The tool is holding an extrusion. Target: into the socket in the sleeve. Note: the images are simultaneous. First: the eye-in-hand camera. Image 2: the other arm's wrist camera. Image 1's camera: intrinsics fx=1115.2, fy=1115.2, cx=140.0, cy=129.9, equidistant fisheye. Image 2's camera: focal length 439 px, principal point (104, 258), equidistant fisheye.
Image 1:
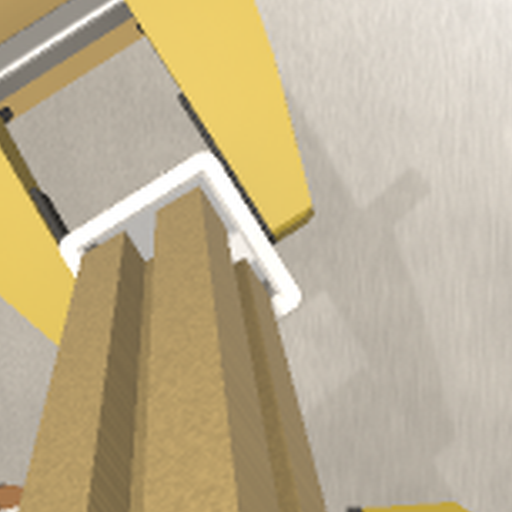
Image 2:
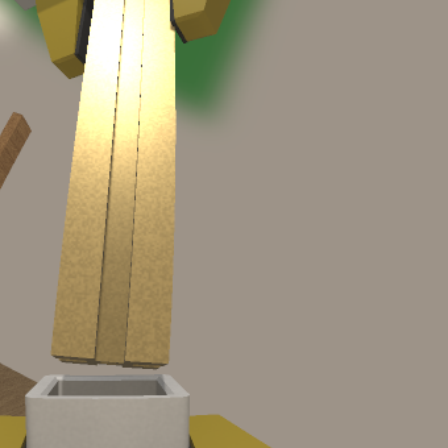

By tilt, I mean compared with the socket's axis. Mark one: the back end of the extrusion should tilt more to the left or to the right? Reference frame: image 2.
left
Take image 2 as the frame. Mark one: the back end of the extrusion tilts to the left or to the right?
right
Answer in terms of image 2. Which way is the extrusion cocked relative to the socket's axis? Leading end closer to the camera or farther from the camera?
Closer
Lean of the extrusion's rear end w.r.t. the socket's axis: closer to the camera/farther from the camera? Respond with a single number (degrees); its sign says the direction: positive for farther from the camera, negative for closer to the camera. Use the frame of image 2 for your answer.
+10
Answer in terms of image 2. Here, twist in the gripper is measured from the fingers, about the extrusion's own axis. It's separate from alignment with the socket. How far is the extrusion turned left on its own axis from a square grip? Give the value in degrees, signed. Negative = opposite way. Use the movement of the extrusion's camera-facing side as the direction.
-30
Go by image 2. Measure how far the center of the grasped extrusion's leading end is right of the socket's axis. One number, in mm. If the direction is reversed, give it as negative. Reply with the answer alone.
0
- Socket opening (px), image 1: (180, 272)
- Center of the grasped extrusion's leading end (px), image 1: (176, 277)
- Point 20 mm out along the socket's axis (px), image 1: (178, 291)
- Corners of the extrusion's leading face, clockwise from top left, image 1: (81, 255), (199, 185), (270, 297), (154, 364)
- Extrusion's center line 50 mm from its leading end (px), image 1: (180, 427)
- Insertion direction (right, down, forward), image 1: [0.05, 0.01, 1.00]
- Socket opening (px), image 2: (107, 385)
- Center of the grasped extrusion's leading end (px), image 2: (109, 363)
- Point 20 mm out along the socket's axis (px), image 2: (106, 281)
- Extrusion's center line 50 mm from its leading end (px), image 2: (125, 136)
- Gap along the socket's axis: 4 mm
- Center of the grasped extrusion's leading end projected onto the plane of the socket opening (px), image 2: (109, 385)
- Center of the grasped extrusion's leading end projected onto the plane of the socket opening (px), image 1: (177, 273)
